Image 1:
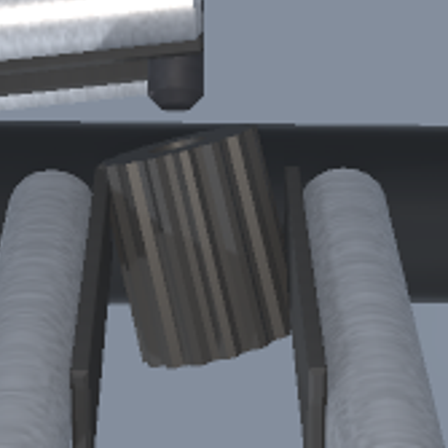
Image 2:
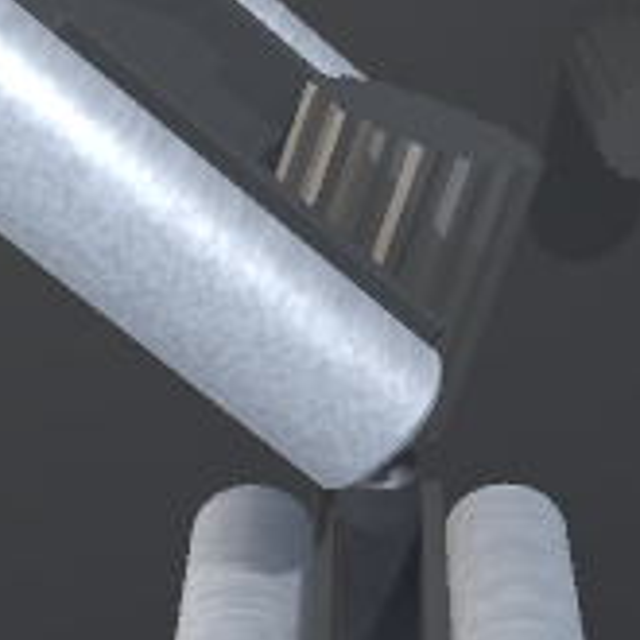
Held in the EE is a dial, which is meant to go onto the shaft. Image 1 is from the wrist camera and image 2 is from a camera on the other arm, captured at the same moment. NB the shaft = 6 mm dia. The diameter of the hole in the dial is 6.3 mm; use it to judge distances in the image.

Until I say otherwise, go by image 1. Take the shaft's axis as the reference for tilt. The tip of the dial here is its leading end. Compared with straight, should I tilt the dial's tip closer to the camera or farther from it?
Farther from the camera.
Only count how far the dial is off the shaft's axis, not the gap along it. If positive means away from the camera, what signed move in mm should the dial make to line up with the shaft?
+3 mm
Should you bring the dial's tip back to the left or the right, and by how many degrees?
The right, 14°
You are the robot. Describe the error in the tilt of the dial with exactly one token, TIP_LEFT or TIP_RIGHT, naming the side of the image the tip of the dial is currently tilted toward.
TIP_LEFT
